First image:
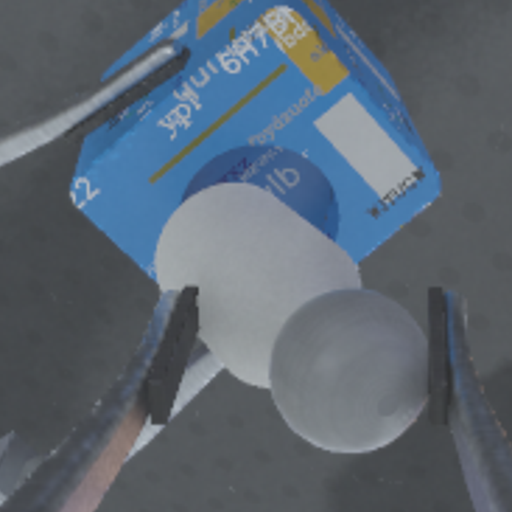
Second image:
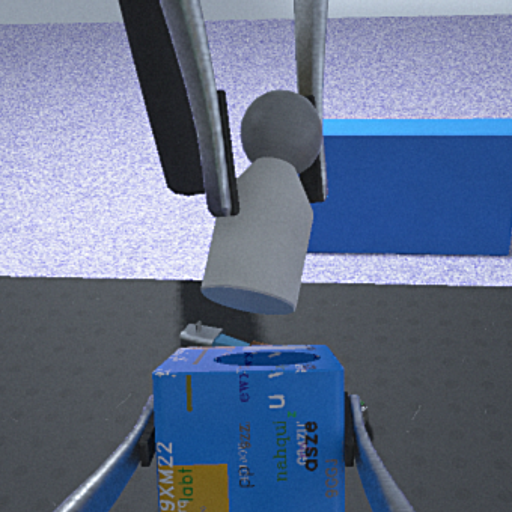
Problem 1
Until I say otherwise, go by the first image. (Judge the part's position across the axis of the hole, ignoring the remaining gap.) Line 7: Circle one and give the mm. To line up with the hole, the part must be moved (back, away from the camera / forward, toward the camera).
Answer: Back, away from the camera, 0.8 mm
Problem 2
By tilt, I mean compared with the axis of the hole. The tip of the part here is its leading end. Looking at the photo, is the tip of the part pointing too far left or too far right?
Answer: It's pointing too far left.
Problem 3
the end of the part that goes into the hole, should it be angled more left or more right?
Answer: right
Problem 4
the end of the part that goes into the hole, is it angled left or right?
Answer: left
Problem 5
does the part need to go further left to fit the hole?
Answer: no
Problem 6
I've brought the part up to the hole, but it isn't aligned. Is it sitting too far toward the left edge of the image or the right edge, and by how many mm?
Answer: The left edge, 5.7 mm
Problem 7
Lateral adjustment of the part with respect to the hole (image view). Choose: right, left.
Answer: Right
